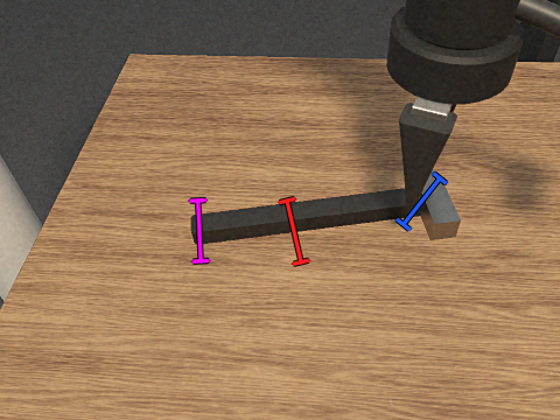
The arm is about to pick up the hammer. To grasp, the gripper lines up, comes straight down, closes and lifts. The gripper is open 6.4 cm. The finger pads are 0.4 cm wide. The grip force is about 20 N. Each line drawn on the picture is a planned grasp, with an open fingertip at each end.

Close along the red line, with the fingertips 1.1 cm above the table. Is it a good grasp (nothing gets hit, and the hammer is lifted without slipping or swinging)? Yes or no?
No
